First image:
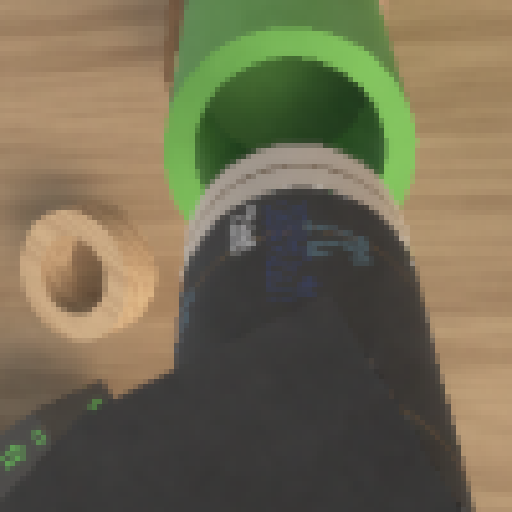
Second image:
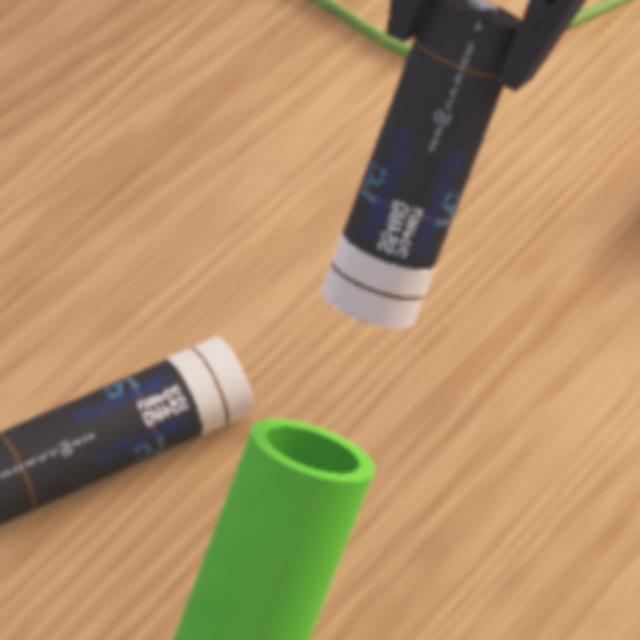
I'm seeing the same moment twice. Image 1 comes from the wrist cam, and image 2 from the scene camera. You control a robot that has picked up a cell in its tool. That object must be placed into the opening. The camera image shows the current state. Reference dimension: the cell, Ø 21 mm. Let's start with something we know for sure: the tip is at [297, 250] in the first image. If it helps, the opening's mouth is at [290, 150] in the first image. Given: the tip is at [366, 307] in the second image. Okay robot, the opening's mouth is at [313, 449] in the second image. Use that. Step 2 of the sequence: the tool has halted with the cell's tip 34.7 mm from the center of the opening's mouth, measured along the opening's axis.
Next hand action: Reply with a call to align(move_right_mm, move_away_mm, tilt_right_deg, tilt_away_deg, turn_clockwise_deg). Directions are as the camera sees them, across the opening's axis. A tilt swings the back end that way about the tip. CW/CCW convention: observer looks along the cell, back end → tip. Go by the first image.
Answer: align(-0.1, 0.1, 0, 0, 0)

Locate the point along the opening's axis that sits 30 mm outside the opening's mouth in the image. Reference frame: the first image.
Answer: [295, 236]

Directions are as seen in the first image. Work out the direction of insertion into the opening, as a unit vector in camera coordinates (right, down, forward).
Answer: [-0.07, -0.21, 0.97]

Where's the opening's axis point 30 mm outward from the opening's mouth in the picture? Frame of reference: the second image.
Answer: [359, 327]

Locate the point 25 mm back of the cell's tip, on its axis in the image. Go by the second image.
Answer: [406, 202]

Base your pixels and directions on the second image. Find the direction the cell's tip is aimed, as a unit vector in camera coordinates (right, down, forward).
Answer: [-0.38, 0.89, 0.27]

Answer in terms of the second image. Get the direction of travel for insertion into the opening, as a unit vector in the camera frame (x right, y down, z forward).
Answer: [-0.38, 0.88, 0.27]

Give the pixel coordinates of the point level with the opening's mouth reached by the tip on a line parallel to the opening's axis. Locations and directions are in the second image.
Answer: [313, 449]

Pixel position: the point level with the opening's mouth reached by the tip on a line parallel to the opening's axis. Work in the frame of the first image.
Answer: [291, 149]

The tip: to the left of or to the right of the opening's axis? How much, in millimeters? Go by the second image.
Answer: 0.0 mm
